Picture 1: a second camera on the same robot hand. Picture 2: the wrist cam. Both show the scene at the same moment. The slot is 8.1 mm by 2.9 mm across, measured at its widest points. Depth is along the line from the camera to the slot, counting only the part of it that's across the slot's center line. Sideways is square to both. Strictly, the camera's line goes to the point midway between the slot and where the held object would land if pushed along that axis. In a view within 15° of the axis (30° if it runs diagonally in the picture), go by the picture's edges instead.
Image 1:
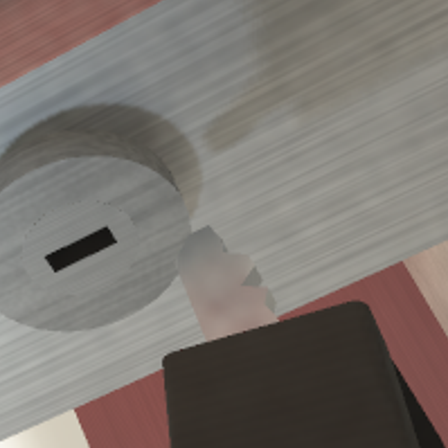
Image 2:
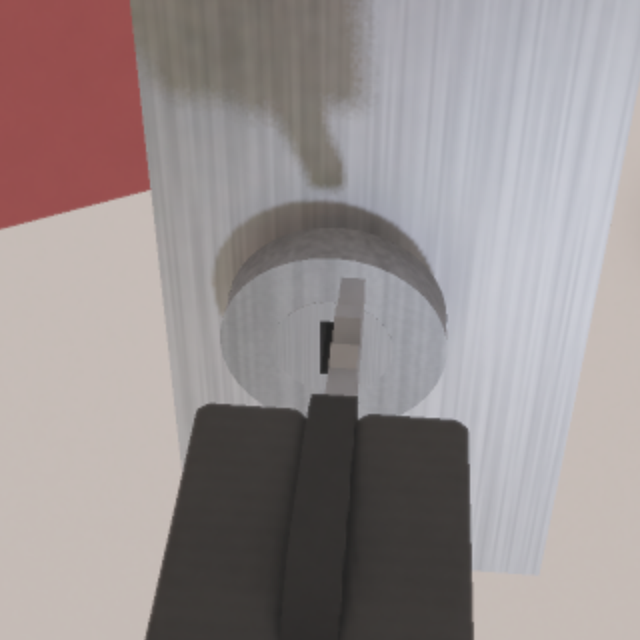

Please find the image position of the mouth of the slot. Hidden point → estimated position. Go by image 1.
(80, 249)

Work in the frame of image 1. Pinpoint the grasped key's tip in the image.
(203, 237)

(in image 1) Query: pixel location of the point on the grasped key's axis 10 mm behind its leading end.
(231, 298)

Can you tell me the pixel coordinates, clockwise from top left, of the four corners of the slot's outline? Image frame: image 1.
(43, 256), (106, 225), (117, 242), (55, 272)

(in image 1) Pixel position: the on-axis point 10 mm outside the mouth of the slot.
(98, 308)

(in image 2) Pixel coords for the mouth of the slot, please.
(332, 348)

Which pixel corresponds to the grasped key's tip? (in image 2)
(353, 286)

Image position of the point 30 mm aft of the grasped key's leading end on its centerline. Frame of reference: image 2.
(324, 560)

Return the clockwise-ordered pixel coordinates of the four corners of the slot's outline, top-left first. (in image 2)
(320, 320), (346, 322), (345, 375), (320, 373)

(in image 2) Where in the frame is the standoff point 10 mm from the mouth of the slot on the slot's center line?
(324, 417)

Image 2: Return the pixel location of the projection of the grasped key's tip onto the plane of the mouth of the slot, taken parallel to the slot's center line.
(356, 259)

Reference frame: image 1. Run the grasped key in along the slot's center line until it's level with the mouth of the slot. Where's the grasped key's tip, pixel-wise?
(191, 212)

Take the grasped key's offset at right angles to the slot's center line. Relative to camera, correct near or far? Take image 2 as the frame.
Far

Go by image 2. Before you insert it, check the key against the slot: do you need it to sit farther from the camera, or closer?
Farther

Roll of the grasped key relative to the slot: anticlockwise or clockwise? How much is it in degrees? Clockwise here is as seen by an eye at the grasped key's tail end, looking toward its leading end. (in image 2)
0 deg

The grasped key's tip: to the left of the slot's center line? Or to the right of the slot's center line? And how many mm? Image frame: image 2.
right, 1.4 mm

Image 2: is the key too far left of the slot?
no

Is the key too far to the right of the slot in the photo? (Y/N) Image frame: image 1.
Y

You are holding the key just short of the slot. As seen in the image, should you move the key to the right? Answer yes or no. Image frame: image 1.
No
